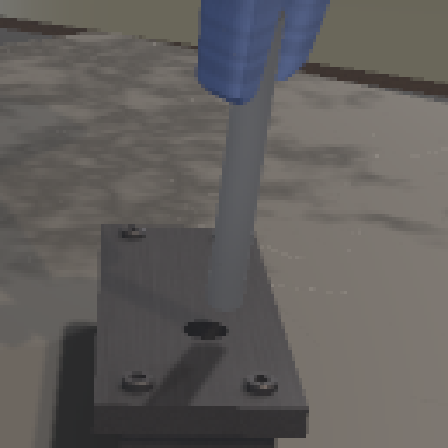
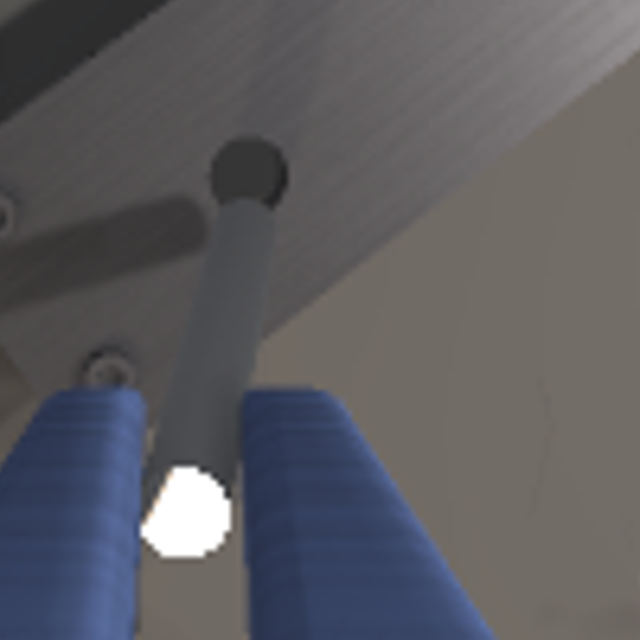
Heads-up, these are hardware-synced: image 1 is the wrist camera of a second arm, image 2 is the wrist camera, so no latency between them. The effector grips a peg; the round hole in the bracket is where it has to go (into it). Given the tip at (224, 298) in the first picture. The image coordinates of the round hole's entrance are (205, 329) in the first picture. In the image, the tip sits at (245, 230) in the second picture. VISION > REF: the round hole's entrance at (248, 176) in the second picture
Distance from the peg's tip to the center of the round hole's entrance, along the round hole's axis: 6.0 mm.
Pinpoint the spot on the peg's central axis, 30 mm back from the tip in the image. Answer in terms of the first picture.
(249, 114)
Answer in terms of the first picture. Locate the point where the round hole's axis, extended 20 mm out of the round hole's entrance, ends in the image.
(213, 195)
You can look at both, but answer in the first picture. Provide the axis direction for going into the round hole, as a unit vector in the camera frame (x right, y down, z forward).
[-0.06, 0.95, 0.32]
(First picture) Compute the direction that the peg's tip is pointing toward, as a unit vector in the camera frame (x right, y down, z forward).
[-0.11, 0.79, 0.60]
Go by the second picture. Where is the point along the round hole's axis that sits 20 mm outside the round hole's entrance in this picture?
(295, 207)
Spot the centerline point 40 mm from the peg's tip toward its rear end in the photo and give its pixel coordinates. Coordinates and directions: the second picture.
(190, 475)
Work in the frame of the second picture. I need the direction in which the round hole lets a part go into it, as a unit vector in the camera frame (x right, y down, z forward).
[-0.13, 0.06, 0.99]
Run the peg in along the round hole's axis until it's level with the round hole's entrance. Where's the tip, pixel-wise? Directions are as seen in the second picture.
(233, 220)
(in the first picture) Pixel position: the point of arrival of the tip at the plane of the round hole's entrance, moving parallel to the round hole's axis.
(221, 338)
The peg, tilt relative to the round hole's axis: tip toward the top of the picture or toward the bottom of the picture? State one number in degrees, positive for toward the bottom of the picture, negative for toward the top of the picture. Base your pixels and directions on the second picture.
-12
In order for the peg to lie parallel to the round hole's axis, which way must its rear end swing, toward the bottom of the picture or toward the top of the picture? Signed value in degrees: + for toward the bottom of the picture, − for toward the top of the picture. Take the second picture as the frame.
-12
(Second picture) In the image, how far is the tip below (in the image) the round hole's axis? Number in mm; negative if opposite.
3.5
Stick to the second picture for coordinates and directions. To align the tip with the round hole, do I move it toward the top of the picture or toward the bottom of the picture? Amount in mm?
Up, 3.5 mm
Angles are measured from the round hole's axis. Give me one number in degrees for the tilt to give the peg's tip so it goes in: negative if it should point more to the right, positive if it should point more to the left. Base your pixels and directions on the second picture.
+14°
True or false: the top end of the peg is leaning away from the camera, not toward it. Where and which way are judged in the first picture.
False
